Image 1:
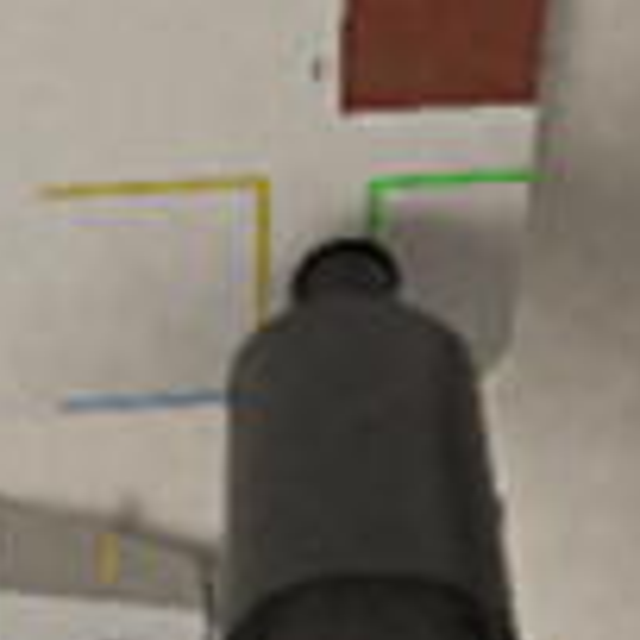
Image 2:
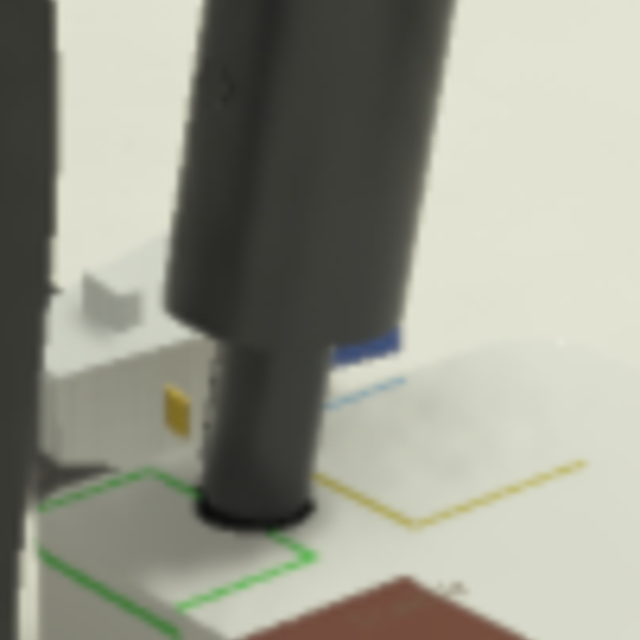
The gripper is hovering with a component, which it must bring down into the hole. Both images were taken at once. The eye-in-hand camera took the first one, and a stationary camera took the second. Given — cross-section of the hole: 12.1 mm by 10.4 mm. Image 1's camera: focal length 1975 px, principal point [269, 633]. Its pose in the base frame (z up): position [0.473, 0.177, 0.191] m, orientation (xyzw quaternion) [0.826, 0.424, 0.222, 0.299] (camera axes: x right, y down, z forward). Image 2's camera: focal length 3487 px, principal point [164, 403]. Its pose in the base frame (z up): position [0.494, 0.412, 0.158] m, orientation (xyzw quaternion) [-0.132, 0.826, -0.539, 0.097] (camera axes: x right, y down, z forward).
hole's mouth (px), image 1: [345, 285]
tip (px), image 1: [346, 289]
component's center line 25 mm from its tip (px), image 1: [354, 420]
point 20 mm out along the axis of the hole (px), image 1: [375, 403]
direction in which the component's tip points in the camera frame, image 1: [0.00, -0.62, 0.79]
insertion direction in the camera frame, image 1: [-0.11, -0.68, 0.72]
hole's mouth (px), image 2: [254, 506]
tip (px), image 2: [254, 499]
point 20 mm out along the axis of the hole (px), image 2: [252, 300]
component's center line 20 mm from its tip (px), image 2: [285, 294]
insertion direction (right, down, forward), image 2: [0.02, 0.92, 0.40]
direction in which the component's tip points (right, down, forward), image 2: [-0.13, 0.91, 0.40]
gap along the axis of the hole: 0.7 mm
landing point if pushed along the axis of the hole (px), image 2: [254, 506]
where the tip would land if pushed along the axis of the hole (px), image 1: [345, 285]
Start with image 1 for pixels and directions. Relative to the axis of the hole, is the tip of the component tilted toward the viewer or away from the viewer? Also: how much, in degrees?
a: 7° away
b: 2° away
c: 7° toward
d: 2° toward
a
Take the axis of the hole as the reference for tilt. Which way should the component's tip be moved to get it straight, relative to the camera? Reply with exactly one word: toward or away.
toward
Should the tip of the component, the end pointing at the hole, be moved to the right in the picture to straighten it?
No
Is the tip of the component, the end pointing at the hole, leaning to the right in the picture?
Yes
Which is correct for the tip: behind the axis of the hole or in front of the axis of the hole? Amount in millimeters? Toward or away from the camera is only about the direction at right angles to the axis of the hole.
0.0 mm
